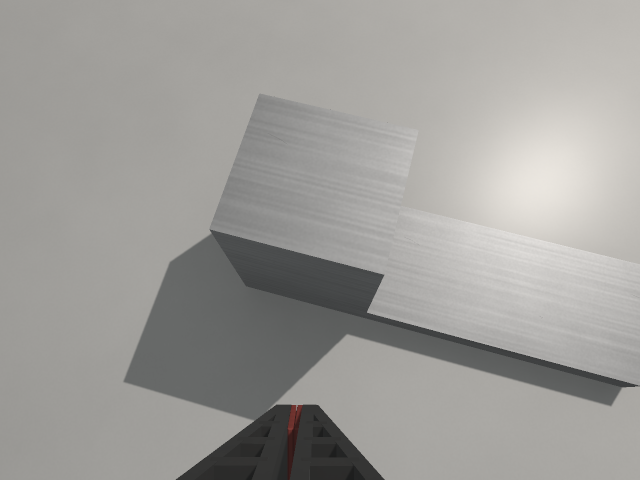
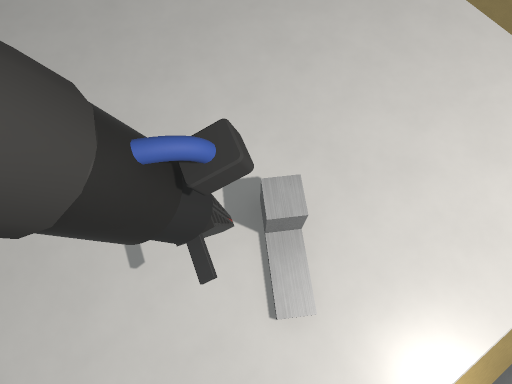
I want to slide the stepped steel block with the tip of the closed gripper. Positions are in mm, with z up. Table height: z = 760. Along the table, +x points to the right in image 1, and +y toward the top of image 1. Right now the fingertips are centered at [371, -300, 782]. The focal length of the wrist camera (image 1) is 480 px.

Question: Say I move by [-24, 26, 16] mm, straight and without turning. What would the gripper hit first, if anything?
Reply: Nothing

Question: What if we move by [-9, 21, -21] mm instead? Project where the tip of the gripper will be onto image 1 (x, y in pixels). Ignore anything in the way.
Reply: [275, 362]
